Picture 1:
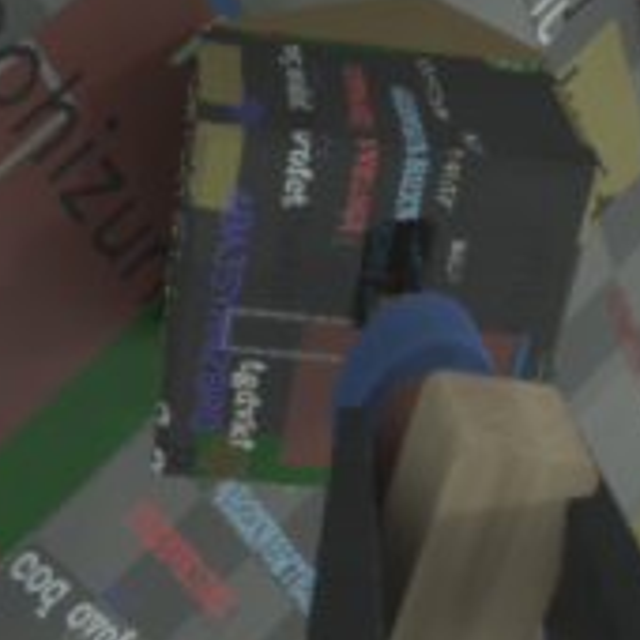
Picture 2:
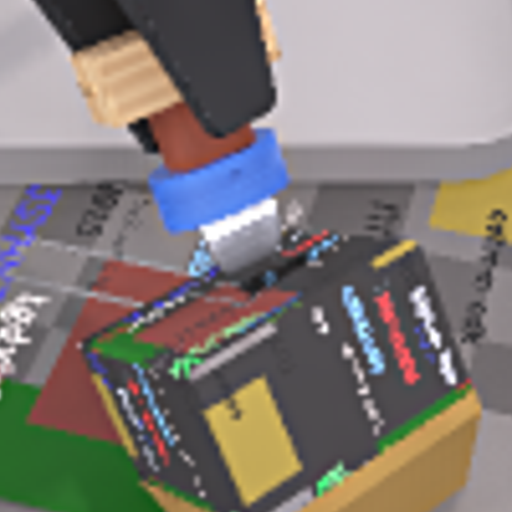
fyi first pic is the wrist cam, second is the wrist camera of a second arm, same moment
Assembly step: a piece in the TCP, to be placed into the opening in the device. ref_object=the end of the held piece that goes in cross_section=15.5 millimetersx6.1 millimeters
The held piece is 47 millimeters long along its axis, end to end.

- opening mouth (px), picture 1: (391, 280)
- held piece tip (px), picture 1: (386, 333)
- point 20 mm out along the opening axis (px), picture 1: (411, 374)
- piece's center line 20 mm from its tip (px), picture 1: (418, 432)
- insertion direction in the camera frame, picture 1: [-0.07, -0.44, 0.89]
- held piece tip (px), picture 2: (248, 260)
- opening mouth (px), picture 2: (277, 271)
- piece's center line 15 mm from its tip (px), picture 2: (223, 188)
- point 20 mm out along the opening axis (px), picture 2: (238, 177)
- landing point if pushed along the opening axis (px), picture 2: (257, 282)
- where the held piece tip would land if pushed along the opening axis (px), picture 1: (382, 311)
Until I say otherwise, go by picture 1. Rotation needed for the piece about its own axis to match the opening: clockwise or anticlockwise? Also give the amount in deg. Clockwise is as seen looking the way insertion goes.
6° anticlockwise
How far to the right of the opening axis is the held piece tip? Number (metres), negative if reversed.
-0.0019
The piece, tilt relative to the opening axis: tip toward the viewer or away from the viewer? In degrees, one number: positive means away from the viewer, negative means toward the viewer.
0
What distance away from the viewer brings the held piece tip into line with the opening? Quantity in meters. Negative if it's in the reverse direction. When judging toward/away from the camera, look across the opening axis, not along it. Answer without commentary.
-0.0042
